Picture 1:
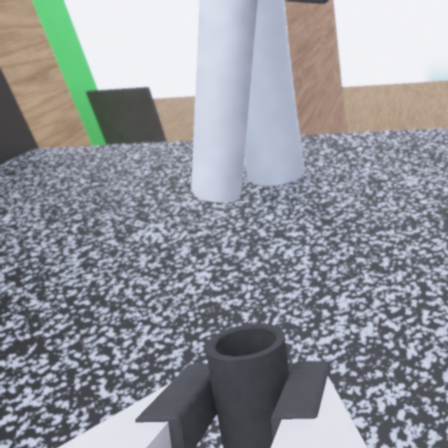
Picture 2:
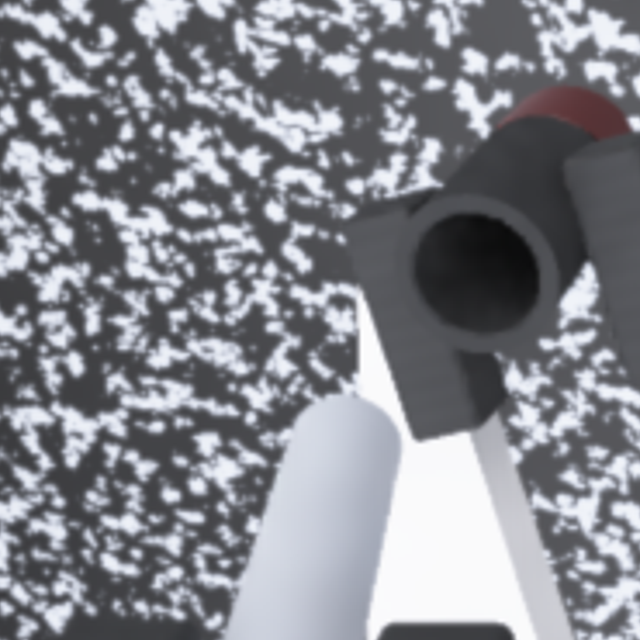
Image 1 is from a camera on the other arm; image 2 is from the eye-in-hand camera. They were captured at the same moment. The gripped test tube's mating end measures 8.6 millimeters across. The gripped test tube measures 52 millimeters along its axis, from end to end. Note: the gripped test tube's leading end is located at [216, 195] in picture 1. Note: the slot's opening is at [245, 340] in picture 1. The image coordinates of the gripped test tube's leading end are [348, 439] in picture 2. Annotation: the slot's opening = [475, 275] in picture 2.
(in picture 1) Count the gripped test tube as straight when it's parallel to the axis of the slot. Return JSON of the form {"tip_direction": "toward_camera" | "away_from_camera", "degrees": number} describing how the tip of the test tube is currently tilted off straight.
{"tip_direction": "away_from_camera", "degrees": 9}
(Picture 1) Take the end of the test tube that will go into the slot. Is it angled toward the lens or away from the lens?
Away from the lens
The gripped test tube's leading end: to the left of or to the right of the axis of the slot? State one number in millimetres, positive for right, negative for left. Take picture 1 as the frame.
-1
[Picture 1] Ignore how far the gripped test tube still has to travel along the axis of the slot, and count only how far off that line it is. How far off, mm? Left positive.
1 mm
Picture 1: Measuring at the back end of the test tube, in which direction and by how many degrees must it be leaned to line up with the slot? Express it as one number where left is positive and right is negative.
+11°
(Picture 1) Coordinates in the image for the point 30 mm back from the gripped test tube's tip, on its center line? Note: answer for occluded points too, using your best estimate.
[228, 11]
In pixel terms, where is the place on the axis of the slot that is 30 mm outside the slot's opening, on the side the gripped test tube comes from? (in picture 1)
[224, 194]
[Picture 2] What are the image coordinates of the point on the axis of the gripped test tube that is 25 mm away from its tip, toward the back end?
[299, 623]
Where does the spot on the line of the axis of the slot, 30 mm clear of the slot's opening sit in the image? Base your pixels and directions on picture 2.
[357, 424]
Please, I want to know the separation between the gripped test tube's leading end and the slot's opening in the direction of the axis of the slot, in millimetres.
30 mm
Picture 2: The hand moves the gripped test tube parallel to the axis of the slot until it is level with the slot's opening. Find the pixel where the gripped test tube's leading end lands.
[468, 287]
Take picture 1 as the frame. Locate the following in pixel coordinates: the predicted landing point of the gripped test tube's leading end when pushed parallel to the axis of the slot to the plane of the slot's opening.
[238, 342]
